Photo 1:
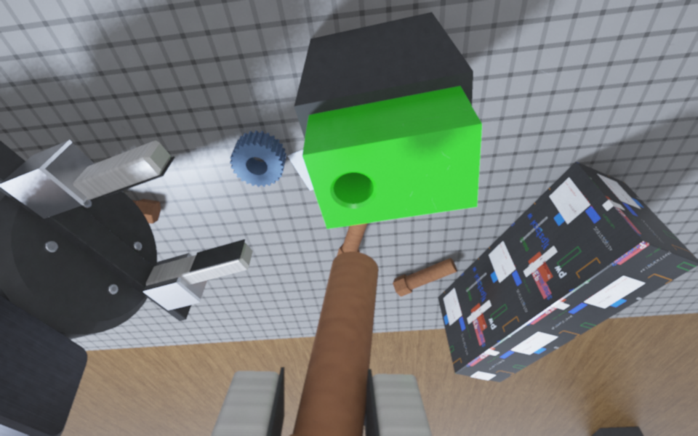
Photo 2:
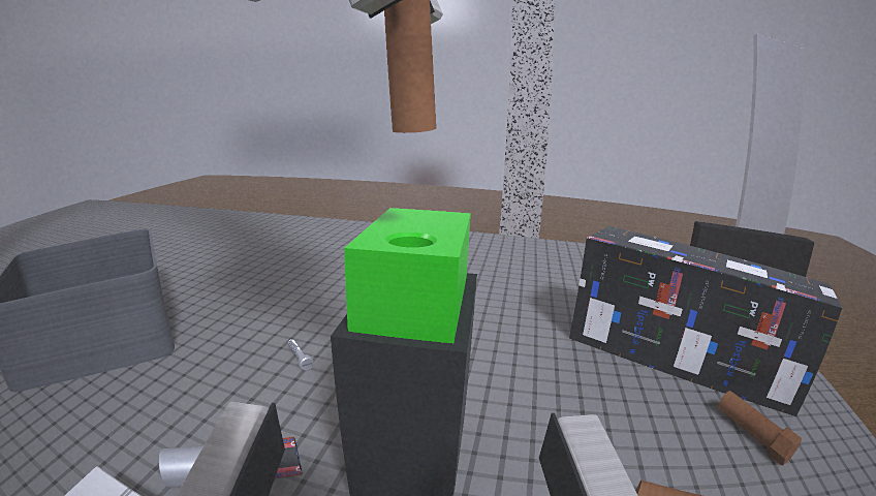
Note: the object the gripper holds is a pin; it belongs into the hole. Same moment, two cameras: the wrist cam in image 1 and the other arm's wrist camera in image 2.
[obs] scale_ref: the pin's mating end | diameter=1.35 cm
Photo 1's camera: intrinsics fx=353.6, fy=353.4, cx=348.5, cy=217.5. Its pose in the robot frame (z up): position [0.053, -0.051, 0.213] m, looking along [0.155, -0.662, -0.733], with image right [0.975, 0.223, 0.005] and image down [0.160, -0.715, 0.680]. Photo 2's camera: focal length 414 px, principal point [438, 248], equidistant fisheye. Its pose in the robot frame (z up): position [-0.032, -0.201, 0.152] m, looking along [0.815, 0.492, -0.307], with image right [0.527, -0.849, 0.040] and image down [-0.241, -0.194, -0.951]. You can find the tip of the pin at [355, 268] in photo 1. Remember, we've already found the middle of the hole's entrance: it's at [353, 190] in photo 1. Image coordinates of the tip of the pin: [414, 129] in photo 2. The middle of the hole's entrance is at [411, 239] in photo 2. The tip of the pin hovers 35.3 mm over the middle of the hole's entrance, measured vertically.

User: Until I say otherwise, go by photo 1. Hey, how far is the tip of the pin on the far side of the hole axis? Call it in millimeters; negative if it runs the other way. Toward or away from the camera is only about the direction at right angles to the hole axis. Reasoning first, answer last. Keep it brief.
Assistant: Photo 1: tip at [355, 268], hole at [353, 190]
Photo 2: tip at [414, 129], hole at [411, 239]
Let g be the gap along the axis, d the offset away from photo 1's camera, and s the offset to the right in photo 1
s ≈ -0.1 mm
In photo 1 it looks 22.1 mm out along the axis: 0.62 g + 0.78 d = 22.1
In photo 2 it looks 33.8 mm out along the axis: 0.96 g - 0.1 d + 0.27 s = 33.8
Solving: g = 35.3 mm, d = 0.3 mm
Final answer: +0.3

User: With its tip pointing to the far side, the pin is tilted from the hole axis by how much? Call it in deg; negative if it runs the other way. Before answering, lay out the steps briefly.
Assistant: Tip at [355, 268]
30 mm back along its center line: [338, 369]
If it were straight, that would be at [357, 373]
The difference has a component of 3.0 px to the near side
At about 1.97 px/mm, that's 3.0 / 1.97 = 1.5 mm
Its back end leans asin(1.5 / 30) = 3° that way, so its tip points to the far side
Final answer: +3

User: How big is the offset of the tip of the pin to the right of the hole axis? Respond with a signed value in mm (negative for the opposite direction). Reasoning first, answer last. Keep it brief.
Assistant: Tip at [355, 268], hole at [353, 190]
Gap along the axis ≈ 35.3 mm
Pushed straight in, it lands at [353, 191]
Its miss has a component of 0.3 px left
Scale that way ≈ 2.78 px/mm
Offset = 0.3 / 2.78 = 0.1 mm
Final answer: -0.1

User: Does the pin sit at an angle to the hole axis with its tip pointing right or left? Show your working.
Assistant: Tip at [355, 268]
30 mm back along its center line: [338, 369]
If it were straight, that would be at [357, 373]
The difference has a component of 18.6 px left
At about 4.48 px/mm, that's 18.6 / 4.48 = 4.2 mm
Its back end leans asin(4.2 / 30) = 8° that way, so its tip points right
Final answer: right
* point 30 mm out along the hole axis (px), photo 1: [355, 253]
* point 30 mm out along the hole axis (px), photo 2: [413, 146]
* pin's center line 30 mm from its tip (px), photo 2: [408, 32]
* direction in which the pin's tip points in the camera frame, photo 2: [0.05, 0.91, 0.42]
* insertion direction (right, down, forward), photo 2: [-0.04, 0.95, 0.31]
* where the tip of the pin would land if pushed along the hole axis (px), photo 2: [411, 239]

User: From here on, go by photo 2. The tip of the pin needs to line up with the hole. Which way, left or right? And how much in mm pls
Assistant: left, 0.1 mm
